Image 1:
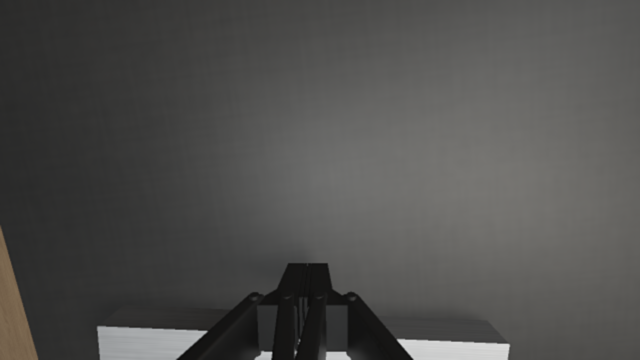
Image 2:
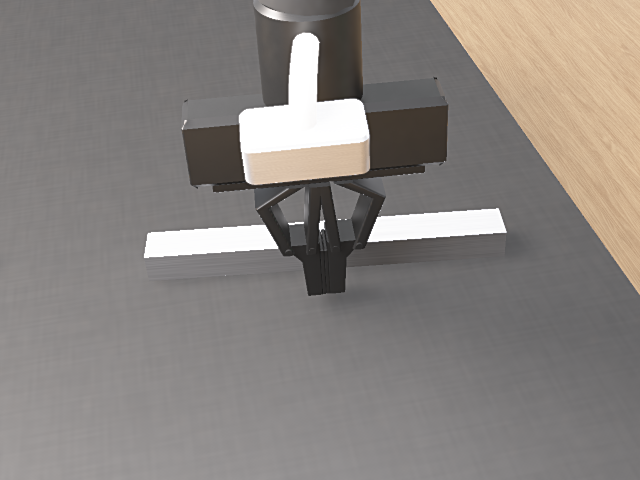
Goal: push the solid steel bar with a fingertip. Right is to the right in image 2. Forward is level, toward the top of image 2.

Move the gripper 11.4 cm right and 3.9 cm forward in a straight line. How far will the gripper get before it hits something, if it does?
About 6.5 cm
